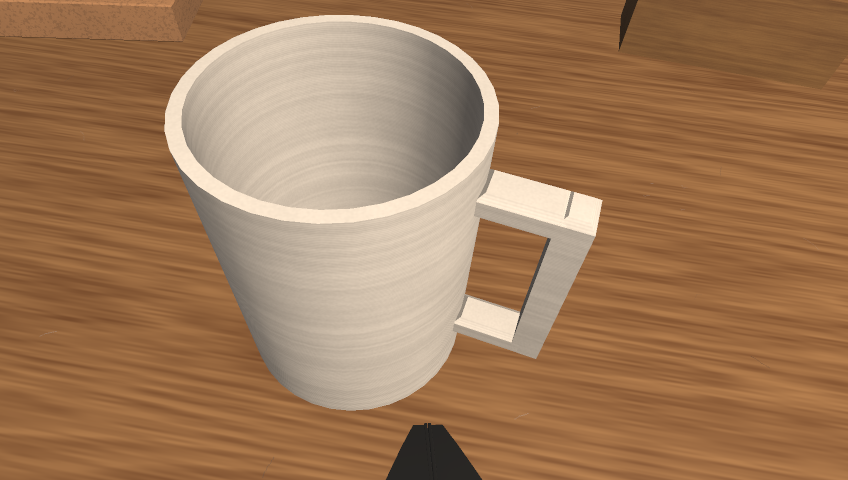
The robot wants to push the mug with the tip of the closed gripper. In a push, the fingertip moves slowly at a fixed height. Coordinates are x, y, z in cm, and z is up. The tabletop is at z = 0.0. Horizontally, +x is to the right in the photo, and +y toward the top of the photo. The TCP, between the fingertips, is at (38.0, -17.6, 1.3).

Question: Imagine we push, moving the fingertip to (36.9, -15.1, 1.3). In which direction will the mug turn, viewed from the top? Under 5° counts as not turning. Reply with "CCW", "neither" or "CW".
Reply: neither
